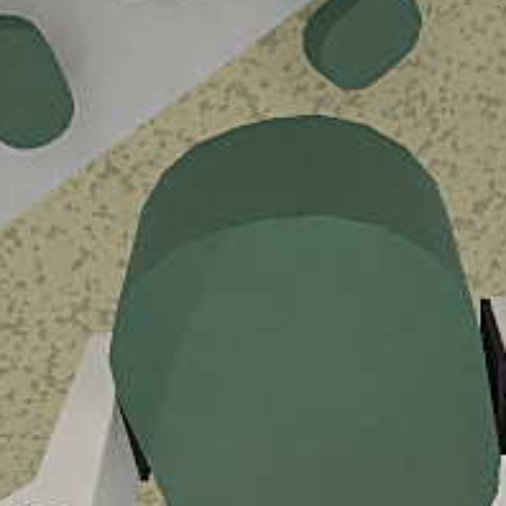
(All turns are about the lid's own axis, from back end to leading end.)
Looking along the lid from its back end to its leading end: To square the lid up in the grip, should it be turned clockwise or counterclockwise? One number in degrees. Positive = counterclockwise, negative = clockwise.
-7
